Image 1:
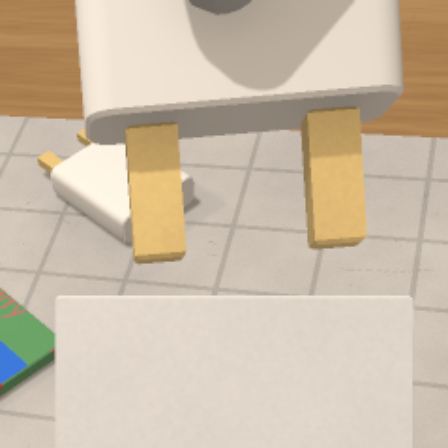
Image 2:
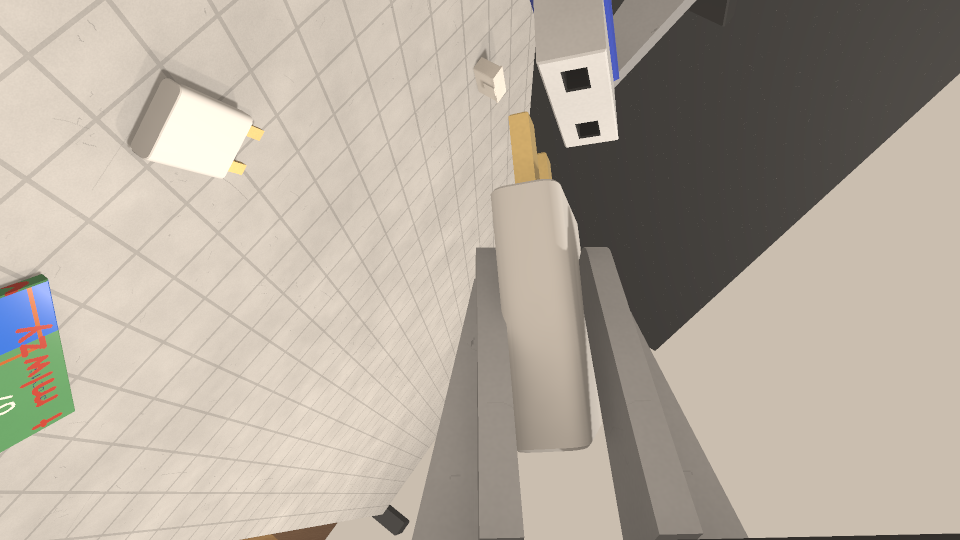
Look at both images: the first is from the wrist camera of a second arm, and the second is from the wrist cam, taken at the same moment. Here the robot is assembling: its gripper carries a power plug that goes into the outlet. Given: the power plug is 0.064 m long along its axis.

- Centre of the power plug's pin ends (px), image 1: (248, 253)
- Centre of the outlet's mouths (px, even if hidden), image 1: (224, 306)
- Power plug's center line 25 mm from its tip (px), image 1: (234, 45)
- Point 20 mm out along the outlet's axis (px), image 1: (225, 127)
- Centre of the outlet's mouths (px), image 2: (582, 107)
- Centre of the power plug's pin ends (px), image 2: (531, 139)
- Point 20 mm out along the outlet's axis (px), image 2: (588, 188)
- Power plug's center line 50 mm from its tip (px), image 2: (556, 366)
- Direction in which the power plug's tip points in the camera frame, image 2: [-0.08, -0.98, 0.19]
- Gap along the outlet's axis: 9 mm
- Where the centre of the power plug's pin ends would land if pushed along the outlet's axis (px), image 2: (529, 105)
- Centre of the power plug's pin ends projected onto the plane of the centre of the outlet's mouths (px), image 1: (248, 322)

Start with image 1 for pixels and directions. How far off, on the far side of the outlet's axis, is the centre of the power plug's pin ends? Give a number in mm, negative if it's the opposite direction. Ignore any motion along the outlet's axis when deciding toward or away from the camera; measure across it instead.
12

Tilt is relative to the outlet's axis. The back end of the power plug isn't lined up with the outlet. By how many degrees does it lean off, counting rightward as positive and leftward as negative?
-4°

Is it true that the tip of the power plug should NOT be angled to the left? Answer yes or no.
no

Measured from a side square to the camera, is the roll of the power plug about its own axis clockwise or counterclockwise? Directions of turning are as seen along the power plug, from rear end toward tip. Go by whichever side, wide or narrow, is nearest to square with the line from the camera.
Counterclockwise

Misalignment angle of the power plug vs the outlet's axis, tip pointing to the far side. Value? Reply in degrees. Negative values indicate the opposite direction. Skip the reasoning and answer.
4

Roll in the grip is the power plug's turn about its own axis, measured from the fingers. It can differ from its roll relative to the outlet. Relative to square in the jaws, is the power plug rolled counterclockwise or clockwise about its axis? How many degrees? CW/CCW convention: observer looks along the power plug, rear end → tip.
Counterclockwise, 18°

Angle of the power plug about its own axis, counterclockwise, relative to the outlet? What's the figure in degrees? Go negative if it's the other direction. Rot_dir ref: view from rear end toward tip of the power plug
-1

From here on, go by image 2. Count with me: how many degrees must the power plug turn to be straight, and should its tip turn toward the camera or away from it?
4 degrees, away from the camera.

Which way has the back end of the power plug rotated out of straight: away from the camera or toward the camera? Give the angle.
Away from the camera, 4°

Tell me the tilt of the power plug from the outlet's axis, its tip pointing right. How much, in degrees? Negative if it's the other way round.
-3

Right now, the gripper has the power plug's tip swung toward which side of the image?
Left

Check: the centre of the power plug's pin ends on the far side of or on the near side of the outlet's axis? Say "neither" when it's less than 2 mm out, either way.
Near side
